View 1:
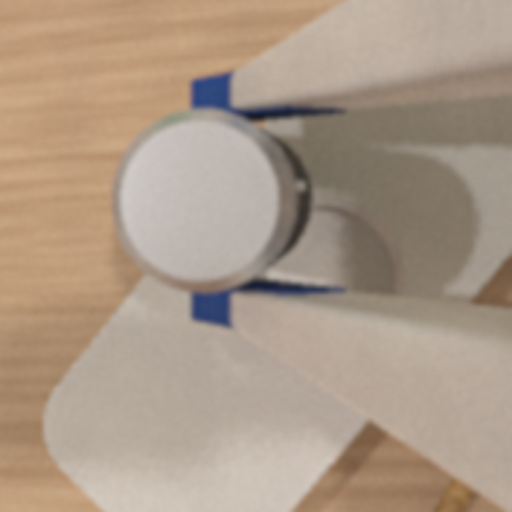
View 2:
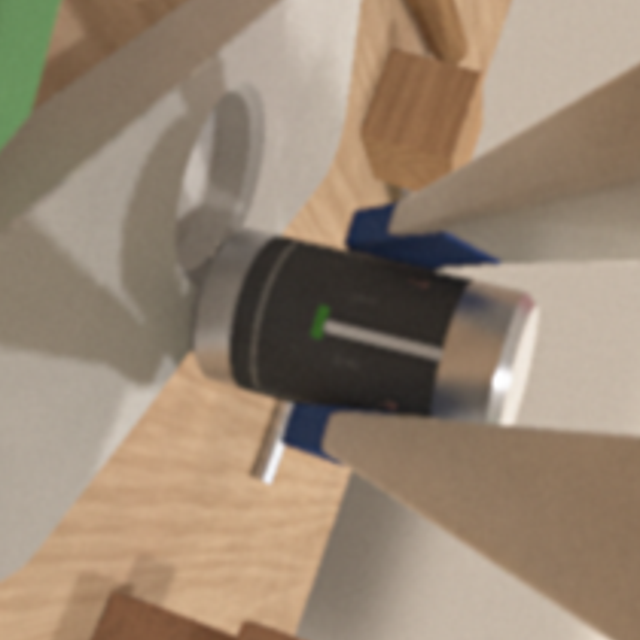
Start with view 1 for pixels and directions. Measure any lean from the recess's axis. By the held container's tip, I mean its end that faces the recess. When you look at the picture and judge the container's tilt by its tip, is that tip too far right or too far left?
The tip is too far left.
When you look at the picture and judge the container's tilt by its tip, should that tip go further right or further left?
The tip should go further right.
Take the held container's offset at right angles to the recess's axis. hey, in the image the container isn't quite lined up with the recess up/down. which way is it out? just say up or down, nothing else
up
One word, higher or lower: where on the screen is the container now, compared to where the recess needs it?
higher
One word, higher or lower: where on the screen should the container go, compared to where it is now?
lower
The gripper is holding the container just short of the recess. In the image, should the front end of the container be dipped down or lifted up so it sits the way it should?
down
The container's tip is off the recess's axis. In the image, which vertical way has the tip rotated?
Up
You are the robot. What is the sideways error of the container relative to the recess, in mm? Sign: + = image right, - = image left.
-15 mm
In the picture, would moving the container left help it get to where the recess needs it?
No
